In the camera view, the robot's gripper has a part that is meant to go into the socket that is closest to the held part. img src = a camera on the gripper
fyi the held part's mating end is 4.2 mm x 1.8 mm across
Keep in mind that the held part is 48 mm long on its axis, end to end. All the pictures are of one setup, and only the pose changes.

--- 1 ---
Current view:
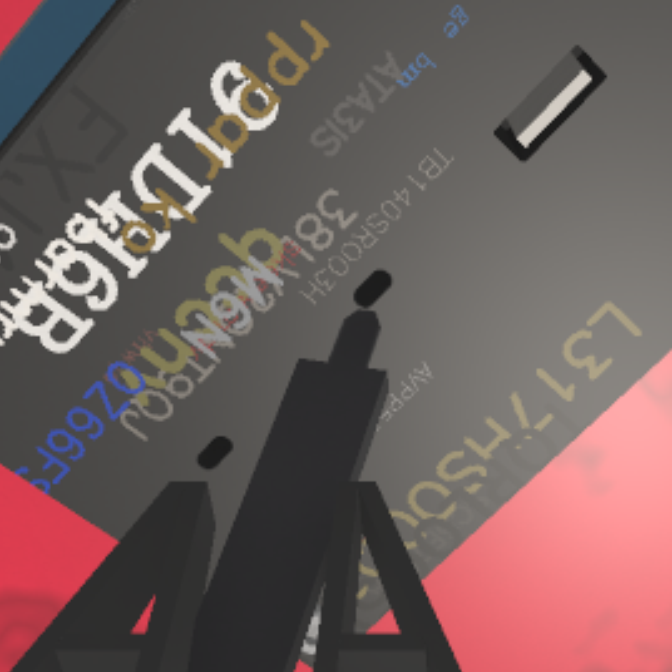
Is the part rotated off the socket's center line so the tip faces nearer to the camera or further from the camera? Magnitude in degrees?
Nearer, 19.5 degrees

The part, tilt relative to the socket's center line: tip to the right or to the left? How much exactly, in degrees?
Right, 20.9 degrees

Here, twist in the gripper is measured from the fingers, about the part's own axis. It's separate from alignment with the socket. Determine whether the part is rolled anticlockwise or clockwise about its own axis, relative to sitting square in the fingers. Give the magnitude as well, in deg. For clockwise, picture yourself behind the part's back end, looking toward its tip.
Anticlockwise, 1.0 degrees

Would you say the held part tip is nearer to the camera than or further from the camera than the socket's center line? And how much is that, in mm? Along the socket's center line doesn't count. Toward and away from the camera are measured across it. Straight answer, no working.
0 mm

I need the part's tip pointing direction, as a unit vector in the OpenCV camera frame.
[0.20, -0.80, 0.57]

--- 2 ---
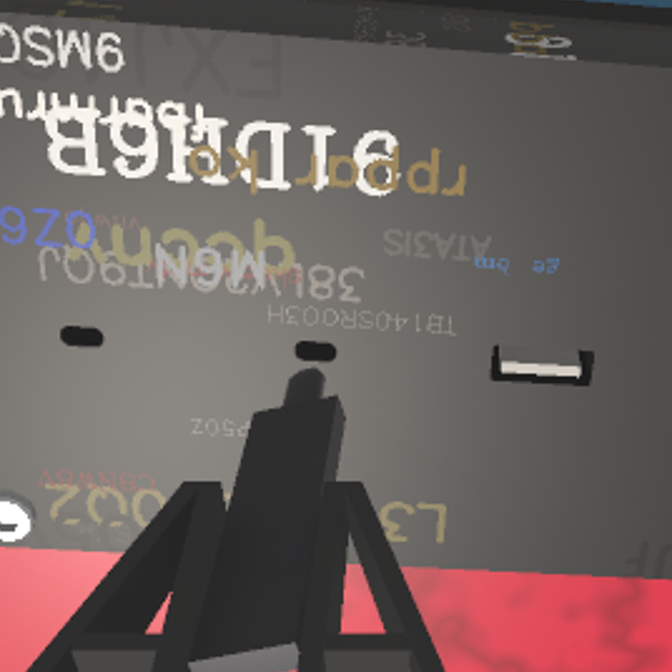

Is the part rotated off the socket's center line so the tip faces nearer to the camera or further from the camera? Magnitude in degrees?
Nearer, 2.1 degrees

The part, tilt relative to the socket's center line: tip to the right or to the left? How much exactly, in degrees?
Right, 1.7 degrees

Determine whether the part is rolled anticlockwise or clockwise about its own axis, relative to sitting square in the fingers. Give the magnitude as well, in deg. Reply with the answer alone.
Anticlockwise, 13.5 degrees

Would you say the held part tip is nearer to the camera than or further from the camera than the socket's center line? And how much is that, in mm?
Nearer, 3 mm

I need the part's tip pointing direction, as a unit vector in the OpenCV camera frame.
[-0.01, -0.62, 0.79]
